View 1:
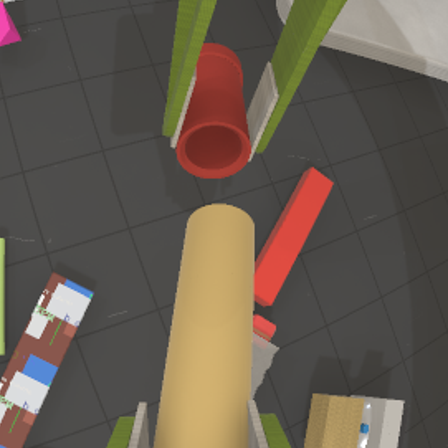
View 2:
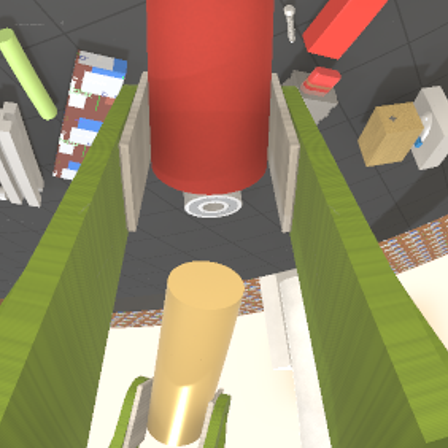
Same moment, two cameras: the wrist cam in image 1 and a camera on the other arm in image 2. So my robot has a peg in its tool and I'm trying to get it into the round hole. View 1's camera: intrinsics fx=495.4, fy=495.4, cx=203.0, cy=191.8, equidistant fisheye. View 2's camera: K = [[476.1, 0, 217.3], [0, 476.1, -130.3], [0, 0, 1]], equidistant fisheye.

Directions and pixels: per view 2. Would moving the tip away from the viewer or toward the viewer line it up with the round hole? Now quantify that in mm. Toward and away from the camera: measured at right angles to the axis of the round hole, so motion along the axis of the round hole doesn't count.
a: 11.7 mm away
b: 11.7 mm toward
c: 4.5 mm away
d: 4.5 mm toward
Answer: c
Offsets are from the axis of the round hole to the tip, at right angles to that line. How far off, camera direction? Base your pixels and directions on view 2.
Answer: 4.5 mm too close to the camera.
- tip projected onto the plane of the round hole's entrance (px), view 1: [214, 143]
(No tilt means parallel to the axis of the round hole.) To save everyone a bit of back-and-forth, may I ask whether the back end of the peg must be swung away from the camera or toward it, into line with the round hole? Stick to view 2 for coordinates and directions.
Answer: Away
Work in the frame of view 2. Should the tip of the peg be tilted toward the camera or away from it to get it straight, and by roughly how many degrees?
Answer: Toward the camera, 2°
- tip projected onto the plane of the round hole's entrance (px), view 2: [206, 171]
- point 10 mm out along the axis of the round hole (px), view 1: [214, 168]
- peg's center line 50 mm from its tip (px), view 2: [188, 368]
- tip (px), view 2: [206, 284]
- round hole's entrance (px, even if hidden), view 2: [209, 162]
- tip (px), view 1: [220, 229]
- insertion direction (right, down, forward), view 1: [-0.03, -0.71, 0.71]
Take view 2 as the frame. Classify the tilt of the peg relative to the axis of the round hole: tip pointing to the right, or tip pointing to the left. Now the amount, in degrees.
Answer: right, 7 deg
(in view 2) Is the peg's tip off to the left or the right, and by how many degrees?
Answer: The right, 7°
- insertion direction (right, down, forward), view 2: [0.01, -1.00, 0.04]
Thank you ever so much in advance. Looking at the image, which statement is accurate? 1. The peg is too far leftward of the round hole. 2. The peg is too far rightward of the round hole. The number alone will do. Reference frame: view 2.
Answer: 1
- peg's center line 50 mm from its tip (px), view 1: [209, 360]
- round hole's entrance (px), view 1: [213, 151]
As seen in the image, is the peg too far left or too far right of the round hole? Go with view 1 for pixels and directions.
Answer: Too far right
